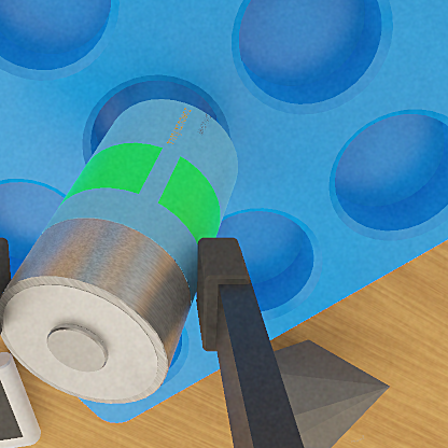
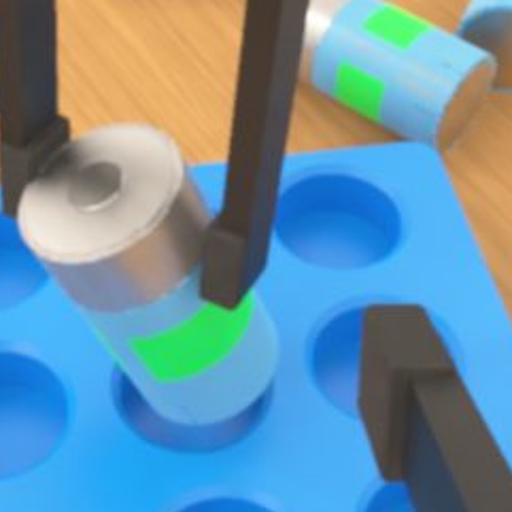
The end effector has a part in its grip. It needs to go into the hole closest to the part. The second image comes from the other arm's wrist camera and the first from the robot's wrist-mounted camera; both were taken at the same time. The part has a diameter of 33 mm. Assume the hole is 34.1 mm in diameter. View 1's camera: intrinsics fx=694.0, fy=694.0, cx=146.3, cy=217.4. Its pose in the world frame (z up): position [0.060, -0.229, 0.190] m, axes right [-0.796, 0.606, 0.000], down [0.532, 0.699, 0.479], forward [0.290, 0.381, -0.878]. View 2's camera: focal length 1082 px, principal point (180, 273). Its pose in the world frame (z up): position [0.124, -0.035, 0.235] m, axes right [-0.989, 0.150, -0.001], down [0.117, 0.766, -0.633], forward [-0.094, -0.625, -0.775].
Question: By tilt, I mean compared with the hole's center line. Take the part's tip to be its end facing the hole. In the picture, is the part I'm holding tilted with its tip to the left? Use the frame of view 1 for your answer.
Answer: No
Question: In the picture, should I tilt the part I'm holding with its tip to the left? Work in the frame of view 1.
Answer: Yes
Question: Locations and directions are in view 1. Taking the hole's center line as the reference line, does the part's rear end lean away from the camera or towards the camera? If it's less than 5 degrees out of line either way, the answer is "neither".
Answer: Away
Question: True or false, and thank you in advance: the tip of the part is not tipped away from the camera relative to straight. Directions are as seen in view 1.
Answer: True
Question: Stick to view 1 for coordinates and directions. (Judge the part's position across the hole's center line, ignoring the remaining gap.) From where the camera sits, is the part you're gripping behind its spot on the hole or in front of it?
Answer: In front
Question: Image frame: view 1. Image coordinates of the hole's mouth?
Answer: (156, 147)
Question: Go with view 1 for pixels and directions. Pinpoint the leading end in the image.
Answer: (171, 158)
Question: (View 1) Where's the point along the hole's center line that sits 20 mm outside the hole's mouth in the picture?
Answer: (157, 181)
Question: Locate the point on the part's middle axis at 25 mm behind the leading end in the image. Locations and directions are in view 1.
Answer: (140, 221)
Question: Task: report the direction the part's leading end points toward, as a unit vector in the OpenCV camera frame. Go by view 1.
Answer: [0.30, -0.61, 0.73]
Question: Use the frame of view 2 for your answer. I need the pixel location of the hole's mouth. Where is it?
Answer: (192, 382)
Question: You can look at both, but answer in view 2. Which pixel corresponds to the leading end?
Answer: (209, 360)
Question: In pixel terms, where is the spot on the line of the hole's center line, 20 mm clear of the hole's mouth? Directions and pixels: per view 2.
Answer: (193, 331)
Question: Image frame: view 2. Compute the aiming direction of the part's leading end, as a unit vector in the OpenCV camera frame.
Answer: [0.35, 0.57, 0.74]
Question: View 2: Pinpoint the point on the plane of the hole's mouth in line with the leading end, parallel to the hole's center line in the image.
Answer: (208, 384)
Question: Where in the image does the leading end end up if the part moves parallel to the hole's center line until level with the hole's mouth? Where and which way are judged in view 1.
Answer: (170, 143)
